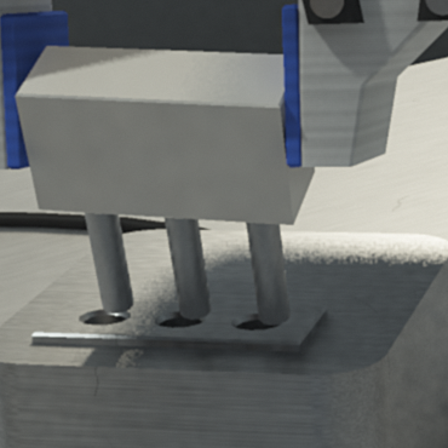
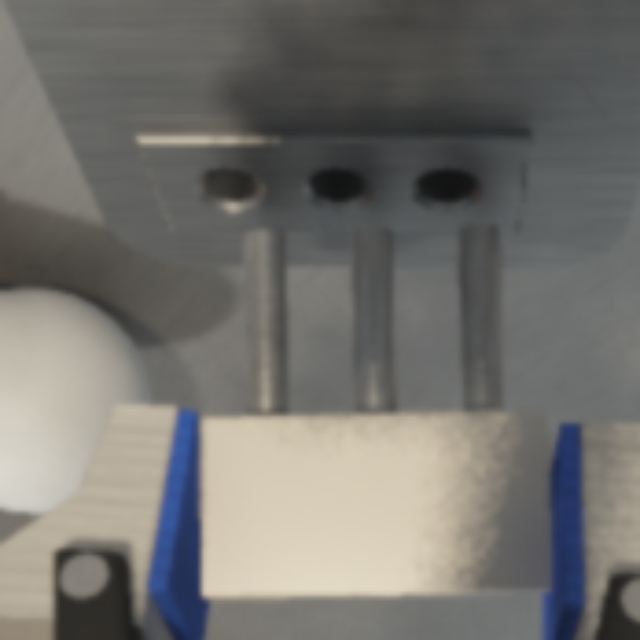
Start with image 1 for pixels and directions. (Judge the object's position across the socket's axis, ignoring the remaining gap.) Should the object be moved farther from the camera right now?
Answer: Yes
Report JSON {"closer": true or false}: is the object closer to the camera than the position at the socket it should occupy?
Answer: {"closer": true}
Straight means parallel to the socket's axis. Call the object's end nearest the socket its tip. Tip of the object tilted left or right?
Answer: Right
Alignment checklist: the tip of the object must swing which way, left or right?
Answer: left
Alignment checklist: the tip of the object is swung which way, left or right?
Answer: right
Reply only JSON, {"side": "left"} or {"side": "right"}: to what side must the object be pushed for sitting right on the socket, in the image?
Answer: {"side": "left"}
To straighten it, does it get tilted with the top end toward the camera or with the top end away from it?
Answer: Top away
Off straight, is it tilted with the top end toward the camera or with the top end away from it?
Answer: Top toward
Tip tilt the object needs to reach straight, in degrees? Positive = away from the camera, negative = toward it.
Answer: -19.6°
